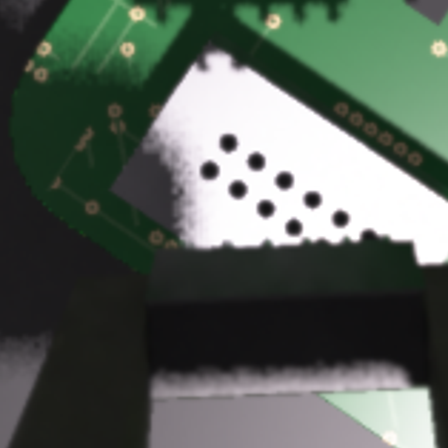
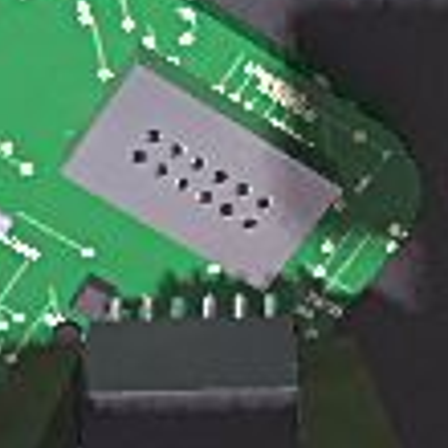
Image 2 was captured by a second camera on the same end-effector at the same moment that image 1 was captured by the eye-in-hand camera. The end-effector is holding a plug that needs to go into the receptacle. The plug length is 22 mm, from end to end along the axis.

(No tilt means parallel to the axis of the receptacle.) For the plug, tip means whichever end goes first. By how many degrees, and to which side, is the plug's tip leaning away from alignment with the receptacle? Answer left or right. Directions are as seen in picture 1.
3 degrees, left

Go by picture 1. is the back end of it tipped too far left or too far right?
right

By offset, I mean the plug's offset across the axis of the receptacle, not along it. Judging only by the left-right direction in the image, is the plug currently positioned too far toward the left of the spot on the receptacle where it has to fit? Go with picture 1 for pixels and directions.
No

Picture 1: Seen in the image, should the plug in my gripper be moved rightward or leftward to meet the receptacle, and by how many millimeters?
Leftward, 1.3 mm

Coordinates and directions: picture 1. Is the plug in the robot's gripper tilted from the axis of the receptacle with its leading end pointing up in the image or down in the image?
Up

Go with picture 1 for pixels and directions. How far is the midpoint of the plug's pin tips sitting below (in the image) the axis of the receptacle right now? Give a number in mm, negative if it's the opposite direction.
-1.9

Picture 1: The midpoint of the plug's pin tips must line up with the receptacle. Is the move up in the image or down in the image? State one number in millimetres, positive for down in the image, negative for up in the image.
1.9

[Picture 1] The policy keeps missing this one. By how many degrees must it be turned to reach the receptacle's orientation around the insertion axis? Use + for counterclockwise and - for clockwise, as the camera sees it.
-36°

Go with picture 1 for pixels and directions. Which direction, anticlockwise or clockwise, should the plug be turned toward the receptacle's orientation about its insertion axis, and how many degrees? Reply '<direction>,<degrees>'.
clockwise,36

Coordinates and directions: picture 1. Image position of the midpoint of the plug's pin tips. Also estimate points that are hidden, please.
[287, 263]

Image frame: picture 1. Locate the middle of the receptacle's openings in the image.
[289, 204]

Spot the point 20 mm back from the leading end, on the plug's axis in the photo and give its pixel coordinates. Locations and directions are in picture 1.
[287, 336]

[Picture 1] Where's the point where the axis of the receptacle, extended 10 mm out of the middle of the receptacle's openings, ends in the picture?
[284, 228]

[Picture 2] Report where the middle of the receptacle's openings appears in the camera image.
[202, 181]

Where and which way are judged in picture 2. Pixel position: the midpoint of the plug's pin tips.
[195, 315]

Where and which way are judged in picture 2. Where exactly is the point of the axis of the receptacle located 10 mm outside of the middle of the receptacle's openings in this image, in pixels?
[203, 216]

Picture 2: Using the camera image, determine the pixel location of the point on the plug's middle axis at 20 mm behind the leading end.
[188, 415]

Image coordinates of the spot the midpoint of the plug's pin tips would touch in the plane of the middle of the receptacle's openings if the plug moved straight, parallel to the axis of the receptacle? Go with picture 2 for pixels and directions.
[192, 194]

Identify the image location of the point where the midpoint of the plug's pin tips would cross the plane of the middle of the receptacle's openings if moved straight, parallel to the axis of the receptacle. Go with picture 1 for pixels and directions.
[301, 186]

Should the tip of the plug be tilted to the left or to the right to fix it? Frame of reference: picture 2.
The tip should be tilted to the left.

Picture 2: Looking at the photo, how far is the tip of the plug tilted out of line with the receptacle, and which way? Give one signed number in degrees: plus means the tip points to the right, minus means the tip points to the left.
3°

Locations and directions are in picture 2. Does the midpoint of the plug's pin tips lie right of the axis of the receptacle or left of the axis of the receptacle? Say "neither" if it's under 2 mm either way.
neither

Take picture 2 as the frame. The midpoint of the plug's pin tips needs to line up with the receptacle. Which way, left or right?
Right

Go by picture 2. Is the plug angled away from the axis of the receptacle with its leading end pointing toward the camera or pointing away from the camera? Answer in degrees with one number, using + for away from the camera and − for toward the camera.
2

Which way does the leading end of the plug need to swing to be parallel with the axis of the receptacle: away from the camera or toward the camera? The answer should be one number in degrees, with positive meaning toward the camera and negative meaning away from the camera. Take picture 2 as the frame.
2
